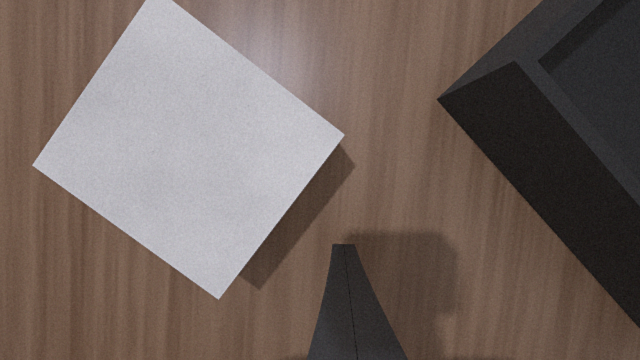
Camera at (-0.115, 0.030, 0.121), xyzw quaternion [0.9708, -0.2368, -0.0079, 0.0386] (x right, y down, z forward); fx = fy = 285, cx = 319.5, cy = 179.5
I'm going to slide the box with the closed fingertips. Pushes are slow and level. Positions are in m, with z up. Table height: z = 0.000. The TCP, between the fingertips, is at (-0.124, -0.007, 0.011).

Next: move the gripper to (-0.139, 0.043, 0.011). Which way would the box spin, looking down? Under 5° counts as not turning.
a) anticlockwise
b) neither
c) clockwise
a

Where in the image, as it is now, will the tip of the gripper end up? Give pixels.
(250, 157)
